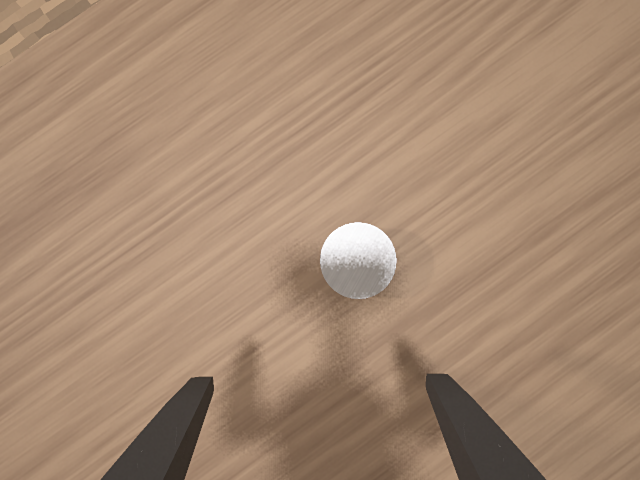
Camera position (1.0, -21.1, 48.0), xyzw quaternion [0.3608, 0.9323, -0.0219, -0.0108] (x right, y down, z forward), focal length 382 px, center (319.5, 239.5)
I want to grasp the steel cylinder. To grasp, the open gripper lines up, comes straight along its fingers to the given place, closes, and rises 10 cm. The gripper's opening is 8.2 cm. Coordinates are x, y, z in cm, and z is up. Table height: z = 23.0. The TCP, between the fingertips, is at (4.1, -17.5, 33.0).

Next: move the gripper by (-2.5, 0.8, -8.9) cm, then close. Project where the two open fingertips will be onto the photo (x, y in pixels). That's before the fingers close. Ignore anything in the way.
(292, 317) and (424, 315)

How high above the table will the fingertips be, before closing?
1.1 cm

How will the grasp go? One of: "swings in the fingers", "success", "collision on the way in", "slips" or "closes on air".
closes on air
